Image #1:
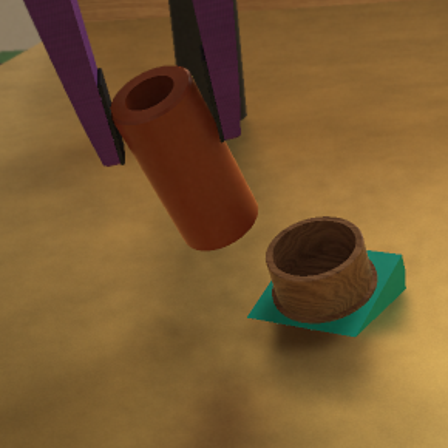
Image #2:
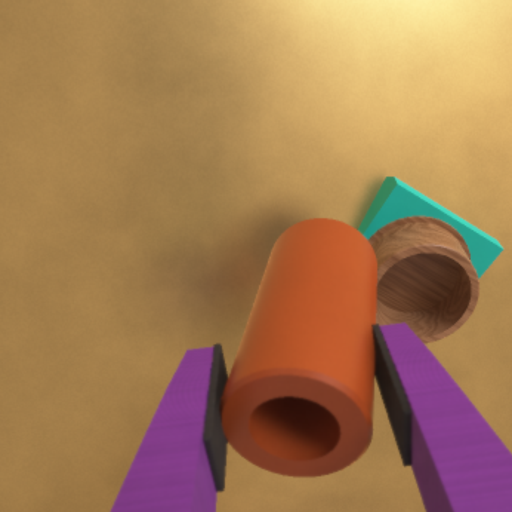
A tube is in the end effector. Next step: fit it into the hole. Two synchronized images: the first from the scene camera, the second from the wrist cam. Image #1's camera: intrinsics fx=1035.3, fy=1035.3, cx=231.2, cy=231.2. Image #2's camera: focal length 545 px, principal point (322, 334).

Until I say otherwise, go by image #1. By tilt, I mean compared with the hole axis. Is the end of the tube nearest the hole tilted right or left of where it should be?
right
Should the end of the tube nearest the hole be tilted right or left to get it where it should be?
left
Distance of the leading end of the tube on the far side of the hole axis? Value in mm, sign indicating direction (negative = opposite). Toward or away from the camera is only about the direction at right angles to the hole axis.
22.5
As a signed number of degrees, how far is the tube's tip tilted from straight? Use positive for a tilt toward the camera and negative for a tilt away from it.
-3.4°
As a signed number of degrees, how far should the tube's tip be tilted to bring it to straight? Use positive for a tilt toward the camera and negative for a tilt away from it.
+3.4°
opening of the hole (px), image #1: (313, 247)
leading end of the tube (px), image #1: (220, 220)
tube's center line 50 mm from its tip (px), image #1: (171, 133)
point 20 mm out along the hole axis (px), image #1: (302, 209)
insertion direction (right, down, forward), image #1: [0.26, 0.77, 0.59]
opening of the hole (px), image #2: (422, 297)
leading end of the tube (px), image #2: (323, 267)
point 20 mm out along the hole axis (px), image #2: (433, 327)
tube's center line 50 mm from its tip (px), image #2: (305, 368)
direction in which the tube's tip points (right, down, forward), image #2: [0.09, -0.61, 0.79]
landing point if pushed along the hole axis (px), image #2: (322, 252)
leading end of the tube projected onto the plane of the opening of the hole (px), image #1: (227, 241)
